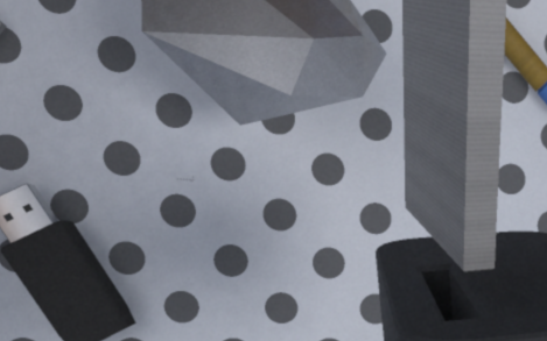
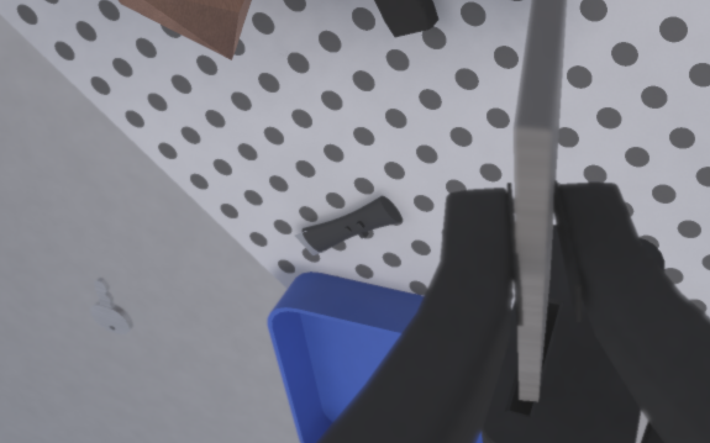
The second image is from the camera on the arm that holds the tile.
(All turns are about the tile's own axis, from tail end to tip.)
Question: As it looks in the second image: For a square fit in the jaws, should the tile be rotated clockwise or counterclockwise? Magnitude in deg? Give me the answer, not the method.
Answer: Counterclockwise, 10 degrees
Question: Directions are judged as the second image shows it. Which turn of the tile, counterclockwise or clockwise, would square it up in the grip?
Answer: Counterclockwise
